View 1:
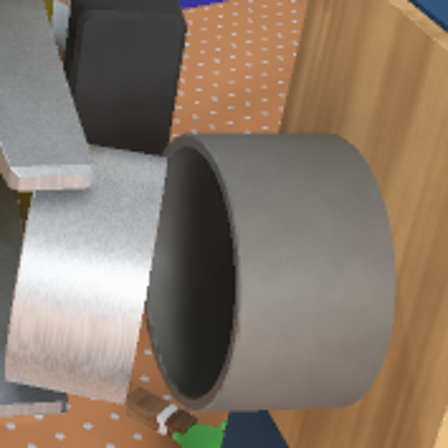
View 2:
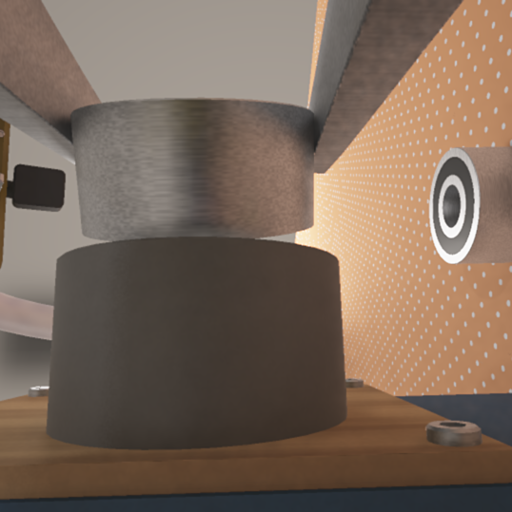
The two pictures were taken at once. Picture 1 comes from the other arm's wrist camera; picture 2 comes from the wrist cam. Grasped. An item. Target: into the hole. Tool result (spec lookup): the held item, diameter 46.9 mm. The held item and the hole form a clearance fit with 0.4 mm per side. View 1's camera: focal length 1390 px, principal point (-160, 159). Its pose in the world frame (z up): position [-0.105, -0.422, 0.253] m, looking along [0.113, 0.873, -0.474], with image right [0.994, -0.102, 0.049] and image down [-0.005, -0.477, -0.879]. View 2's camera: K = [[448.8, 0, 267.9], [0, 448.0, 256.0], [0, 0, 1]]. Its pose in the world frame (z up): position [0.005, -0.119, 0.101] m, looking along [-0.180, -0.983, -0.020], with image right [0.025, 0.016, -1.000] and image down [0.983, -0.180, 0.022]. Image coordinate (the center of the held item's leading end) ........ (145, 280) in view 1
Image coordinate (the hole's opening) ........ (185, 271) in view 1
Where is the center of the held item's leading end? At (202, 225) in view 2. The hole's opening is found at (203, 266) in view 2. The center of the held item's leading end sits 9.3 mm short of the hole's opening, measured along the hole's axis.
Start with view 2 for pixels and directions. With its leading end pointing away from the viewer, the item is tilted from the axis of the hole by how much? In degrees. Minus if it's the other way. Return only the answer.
21
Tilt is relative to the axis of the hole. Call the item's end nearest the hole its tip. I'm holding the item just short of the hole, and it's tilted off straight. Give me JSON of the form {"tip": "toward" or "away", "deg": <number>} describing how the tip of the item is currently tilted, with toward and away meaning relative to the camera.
{"tip": "away", "deg": 21}
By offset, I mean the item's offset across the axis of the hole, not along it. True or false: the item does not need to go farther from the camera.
True
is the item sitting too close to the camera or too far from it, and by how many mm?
too far from the camera, 4.2 mm
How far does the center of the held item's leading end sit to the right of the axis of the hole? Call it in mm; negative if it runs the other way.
-0.3
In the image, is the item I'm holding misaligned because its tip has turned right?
Yes
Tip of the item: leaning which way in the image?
Right
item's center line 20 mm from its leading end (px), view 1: (39, 260)
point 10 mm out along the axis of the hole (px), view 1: (134, 272)
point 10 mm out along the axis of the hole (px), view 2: (203, 217)
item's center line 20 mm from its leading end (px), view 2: (197, 127)
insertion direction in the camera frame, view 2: [0.03, 0.98, -0.18]
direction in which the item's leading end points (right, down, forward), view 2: [0.02, 0.98, 0.18]
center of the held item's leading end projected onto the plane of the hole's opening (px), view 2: (202, 269)
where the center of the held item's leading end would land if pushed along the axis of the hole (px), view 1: (193, 279)
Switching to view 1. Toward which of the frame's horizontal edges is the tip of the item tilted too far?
Toward the bottom edge
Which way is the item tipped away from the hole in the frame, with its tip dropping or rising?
dropping
